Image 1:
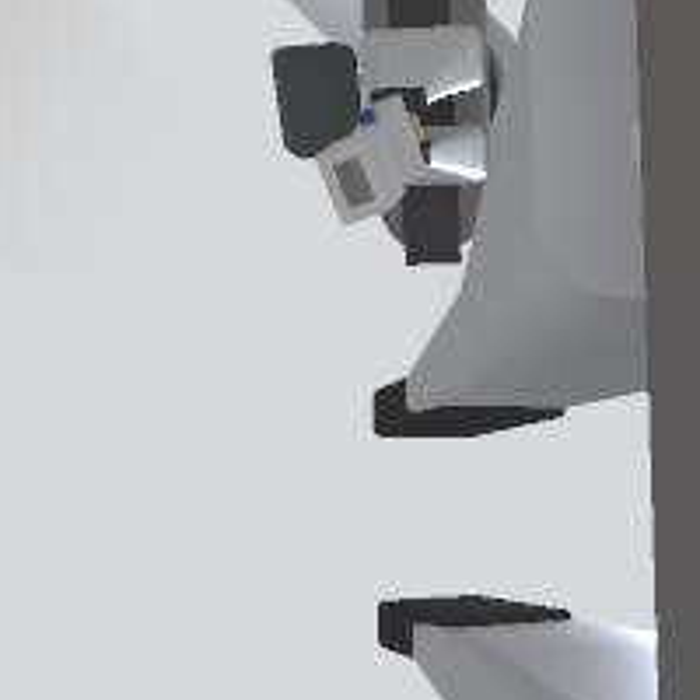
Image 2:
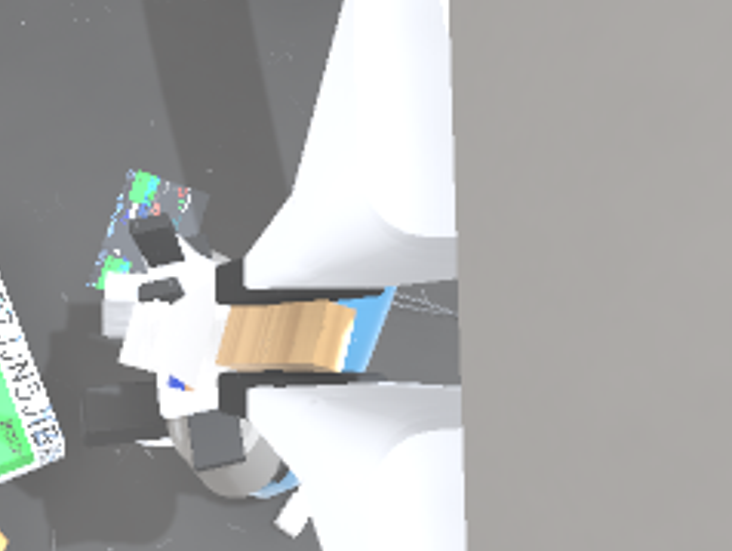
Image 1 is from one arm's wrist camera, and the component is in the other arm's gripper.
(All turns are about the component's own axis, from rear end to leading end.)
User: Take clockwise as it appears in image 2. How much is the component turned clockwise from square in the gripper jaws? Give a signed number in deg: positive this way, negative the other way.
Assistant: 17

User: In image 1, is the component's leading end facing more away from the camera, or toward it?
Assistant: Toward
